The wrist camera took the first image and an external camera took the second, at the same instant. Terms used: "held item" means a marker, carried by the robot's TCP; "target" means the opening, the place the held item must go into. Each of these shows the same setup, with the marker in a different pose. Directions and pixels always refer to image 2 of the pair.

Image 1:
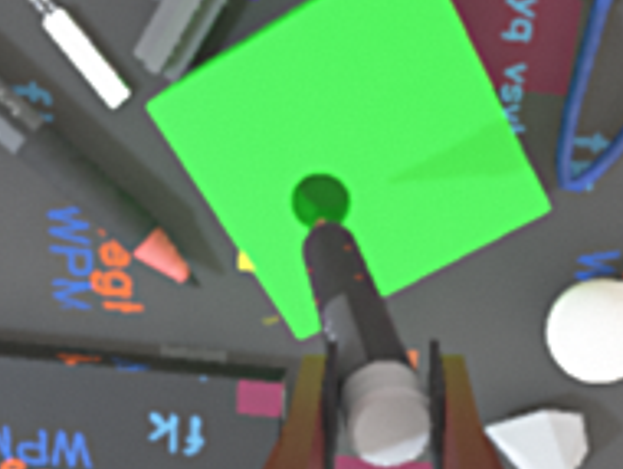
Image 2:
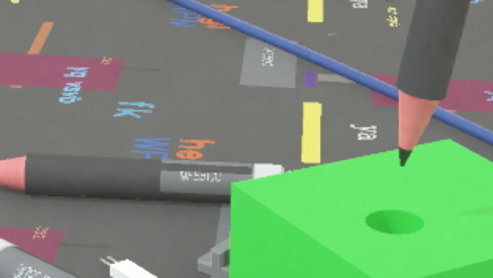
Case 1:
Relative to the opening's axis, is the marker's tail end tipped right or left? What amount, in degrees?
Right, 9 degrees
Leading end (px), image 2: (401, 165)

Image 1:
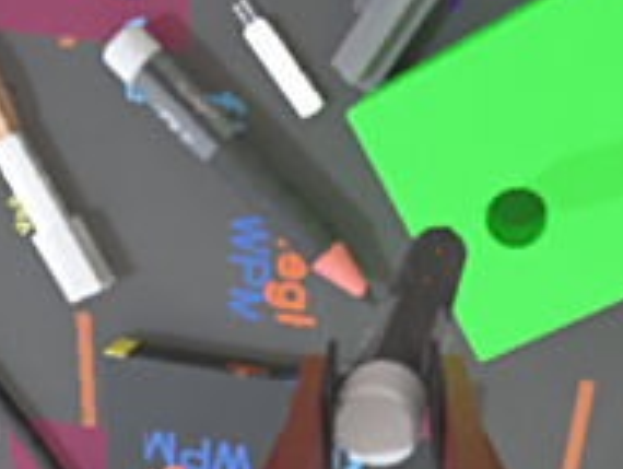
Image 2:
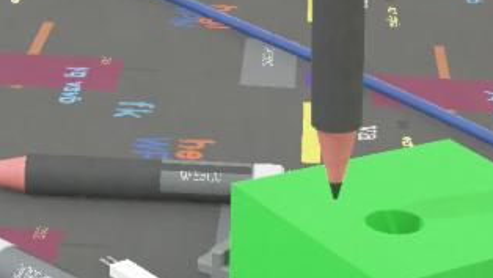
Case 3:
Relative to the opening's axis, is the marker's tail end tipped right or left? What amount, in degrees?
Left, 2 degrees
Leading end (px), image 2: (335, 198)
